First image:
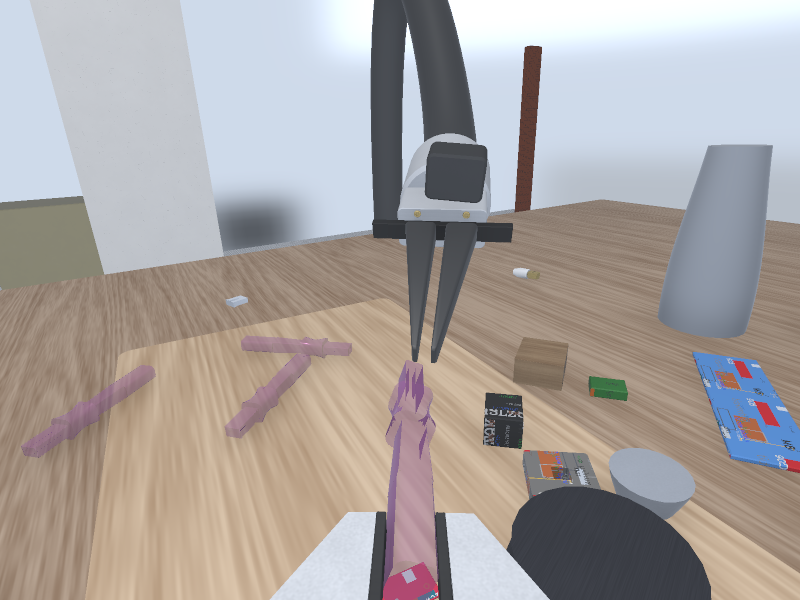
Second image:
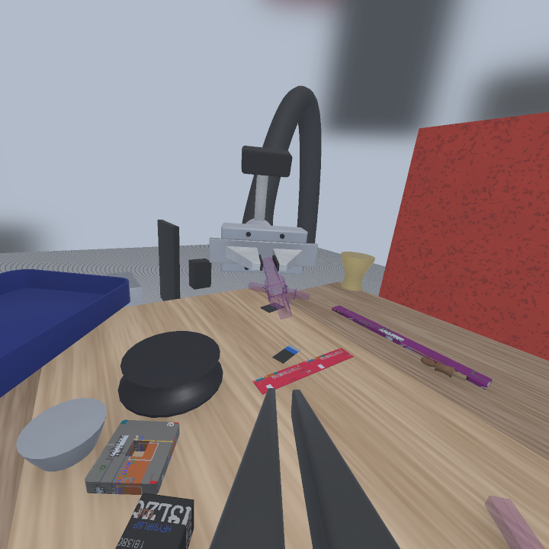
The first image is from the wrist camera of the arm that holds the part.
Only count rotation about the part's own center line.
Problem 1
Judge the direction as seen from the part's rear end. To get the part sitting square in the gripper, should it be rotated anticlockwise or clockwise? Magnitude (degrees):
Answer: anticlockwise, 19 deg
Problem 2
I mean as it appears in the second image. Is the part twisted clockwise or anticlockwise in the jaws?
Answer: anticlockwise
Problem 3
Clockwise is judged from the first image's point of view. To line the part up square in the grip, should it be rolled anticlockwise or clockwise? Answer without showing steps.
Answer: anticlockwise
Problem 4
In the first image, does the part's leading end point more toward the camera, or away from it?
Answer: away
